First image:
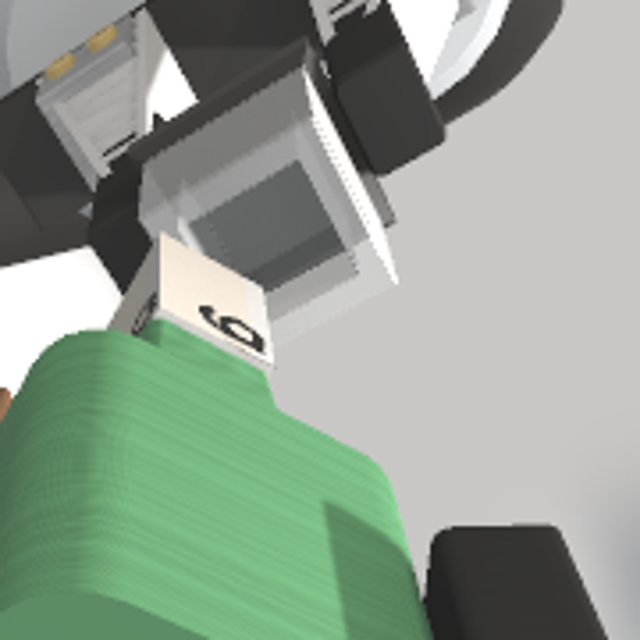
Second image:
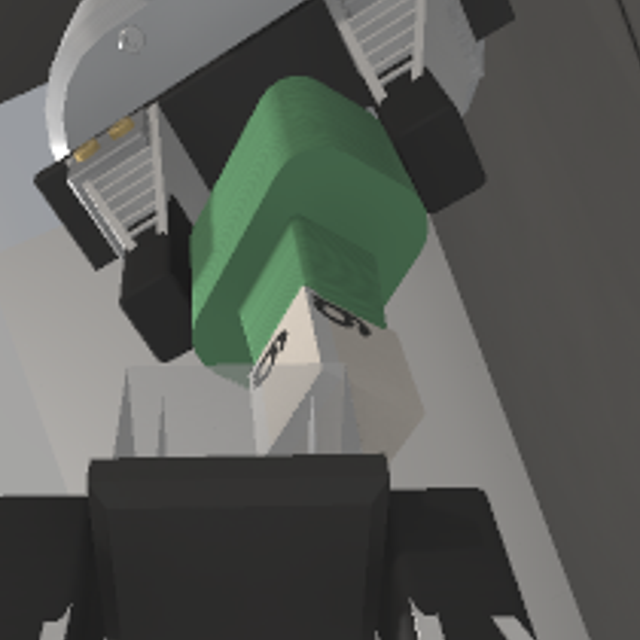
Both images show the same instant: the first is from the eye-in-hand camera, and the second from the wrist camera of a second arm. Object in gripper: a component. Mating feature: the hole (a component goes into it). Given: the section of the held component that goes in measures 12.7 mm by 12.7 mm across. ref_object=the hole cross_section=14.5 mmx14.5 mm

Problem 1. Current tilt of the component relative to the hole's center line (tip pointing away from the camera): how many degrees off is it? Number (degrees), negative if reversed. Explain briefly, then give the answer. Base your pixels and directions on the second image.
Tip at (341, 440)
50 mm back along its center line: (299, 253)
If it were straight, that would be at (310, 254)
The difference has a component of 1.7 px closer to the camera
At about 6.91 px/mm, that's 1.7 / 6.91 = 0.2 mm
Its rear end leans asin(0.2 / 50) = 0° that way
Answer: 0
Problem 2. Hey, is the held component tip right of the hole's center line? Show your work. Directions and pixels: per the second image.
Tip at (341, 440), hole at (237, 455)
Gap along the axis ≈ 2.2 mm
Pushed straight in, it lands at (343, 451)
Its miss has a component of 105.2 px right
Scale that way ≈ 9.84 px/mm
Offset = 105.2 / 9.84 = 10.7 mm
Answer: yes
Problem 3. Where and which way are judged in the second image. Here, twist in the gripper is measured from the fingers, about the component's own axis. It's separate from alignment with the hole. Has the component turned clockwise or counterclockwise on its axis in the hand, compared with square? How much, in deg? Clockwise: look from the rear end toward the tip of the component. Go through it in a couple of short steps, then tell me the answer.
Across its tip, its midline runs from (291, 416) to (389, 462)
Square in the fingers, that would run from (314, 395) to (366, 481)
So it's rolled about 31° clockwise
Answer: clockwise, 31 deg
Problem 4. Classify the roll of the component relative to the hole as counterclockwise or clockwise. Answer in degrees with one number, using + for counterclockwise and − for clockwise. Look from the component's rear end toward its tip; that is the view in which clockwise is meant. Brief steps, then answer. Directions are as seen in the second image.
Across its tip, its midline runs from (291, 416) to (389, 462)
Matched to the hole, that would run from (283, 442) to (399, 438)
So it's rolled about 30° counterclockwise
Answer: +30
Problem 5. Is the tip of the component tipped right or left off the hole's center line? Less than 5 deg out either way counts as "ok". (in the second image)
ok
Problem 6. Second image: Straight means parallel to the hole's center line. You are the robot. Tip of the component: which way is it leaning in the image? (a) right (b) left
a
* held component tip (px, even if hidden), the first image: (182, 307)
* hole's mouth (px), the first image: (269, 252)
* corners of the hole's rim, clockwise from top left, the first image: (178, 229), (299, 159), (359, 274), (243, 337)
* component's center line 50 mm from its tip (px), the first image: (188, 573)
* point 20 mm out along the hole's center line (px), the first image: (277, 336)
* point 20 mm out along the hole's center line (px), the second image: (236, 364)
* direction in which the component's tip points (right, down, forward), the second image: [0.05, 0.63, -0.78]
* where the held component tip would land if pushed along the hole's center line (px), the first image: (183, 298)
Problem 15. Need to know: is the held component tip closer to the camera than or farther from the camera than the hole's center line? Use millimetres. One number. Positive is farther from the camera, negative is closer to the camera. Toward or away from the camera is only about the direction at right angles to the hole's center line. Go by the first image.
+4.8
